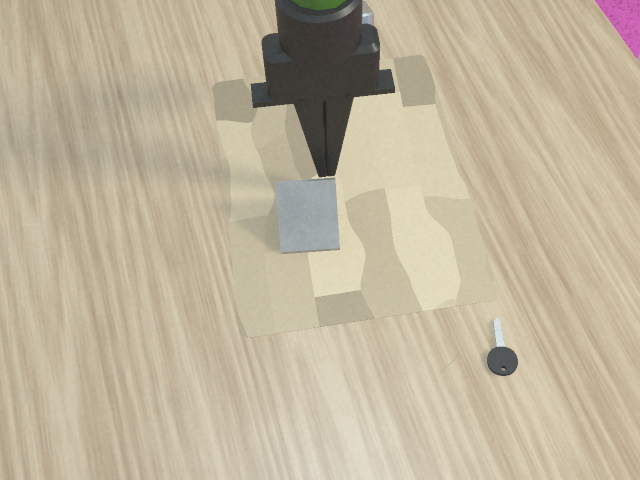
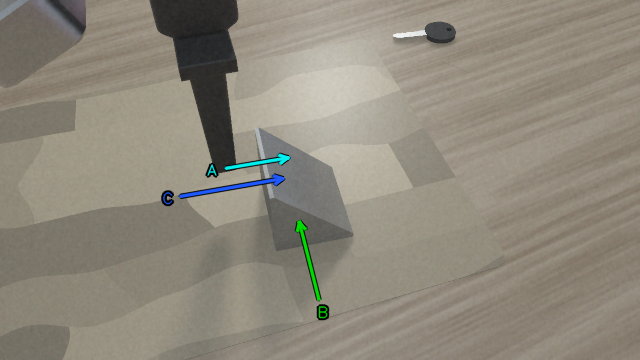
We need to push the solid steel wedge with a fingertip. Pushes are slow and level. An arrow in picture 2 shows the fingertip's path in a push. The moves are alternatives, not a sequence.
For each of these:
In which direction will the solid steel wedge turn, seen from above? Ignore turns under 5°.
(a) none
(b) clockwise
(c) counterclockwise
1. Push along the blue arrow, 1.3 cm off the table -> b
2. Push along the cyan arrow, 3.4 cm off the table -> b
